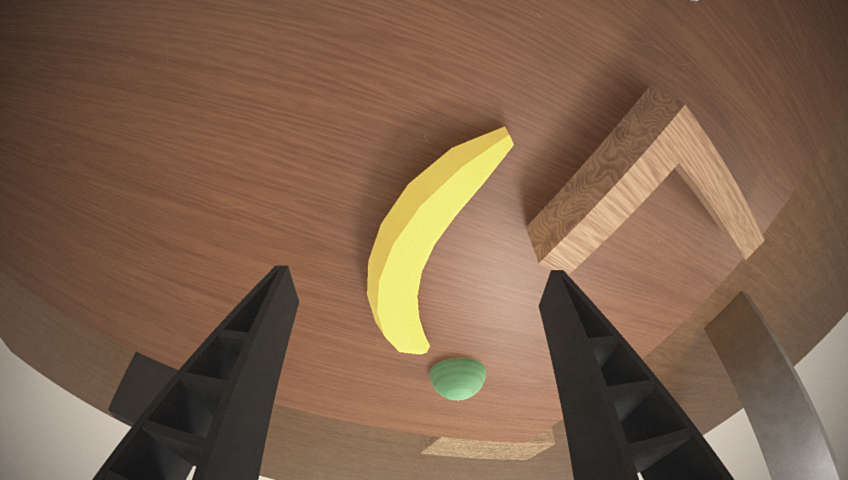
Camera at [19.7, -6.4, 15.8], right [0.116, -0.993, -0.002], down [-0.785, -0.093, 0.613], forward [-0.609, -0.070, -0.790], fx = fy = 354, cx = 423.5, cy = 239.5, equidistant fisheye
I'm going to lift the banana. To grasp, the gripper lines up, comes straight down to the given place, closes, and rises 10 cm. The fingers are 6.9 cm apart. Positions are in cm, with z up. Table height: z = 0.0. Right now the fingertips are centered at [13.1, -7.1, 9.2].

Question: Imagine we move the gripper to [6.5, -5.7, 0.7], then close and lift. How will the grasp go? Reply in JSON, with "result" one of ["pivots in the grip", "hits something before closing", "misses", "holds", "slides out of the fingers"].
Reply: {"result": "holds"}
